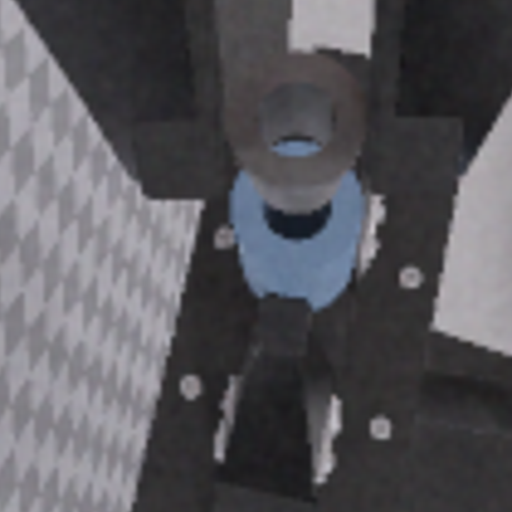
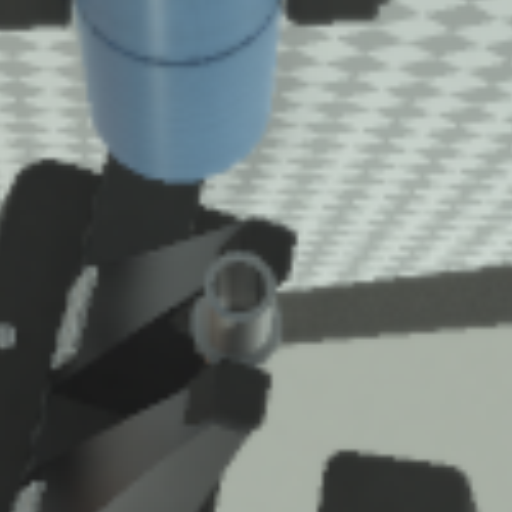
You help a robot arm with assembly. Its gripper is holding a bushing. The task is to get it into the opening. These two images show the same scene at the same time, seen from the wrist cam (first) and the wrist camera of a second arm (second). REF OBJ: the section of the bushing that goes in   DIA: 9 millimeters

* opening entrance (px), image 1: [296, 206]
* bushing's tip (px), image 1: [297, 167]
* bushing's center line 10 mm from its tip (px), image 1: [296, 139]
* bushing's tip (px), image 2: [240, 286]
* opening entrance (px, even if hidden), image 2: [179, 97]
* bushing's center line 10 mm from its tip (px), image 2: [237, 312]
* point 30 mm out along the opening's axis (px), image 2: [181, 215]
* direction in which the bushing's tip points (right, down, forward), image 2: [-0.05, -0.52, -0.85]
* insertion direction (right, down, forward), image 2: [-0.05, -0.52, -0.85]
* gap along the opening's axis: 49 mm
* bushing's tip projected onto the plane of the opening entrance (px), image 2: [254, 112]
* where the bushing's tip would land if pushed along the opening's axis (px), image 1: [298, 260]
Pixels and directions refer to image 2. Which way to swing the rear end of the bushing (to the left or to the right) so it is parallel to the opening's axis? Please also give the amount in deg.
0 deg
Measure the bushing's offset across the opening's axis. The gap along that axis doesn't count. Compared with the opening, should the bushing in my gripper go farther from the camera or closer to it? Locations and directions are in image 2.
It should go farther from the camera.
